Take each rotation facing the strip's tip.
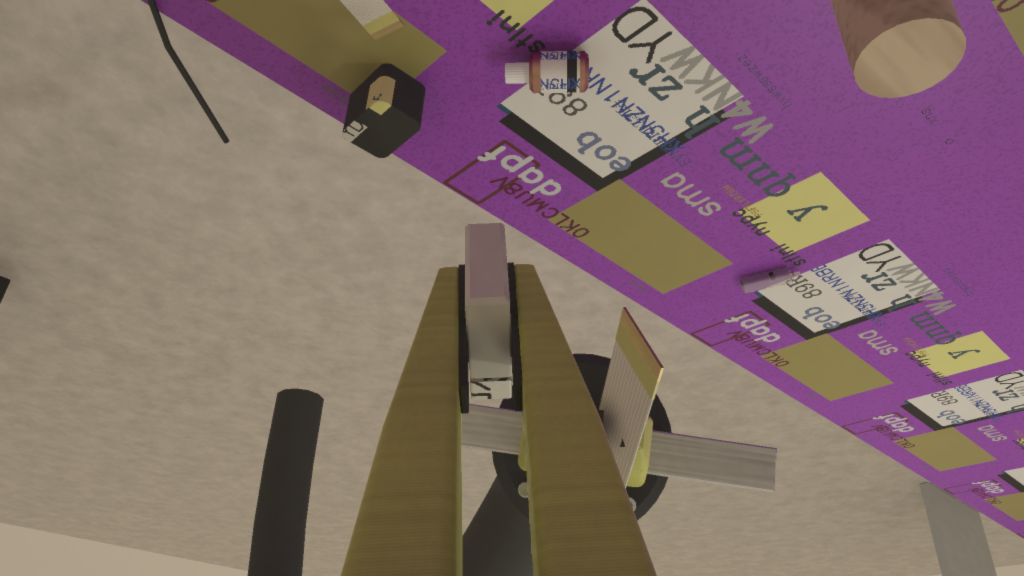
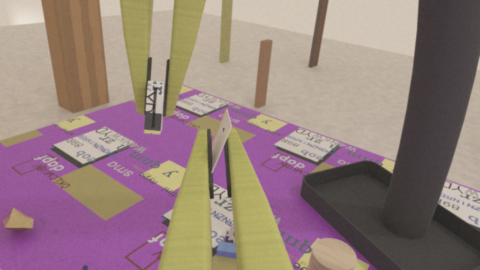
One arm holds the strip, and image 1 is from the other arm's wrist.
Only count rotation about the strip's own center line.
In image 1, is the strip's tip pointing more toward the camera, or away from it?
Toward
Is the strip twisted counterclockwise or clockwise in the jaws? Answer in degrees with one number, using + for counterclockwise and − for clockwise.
26
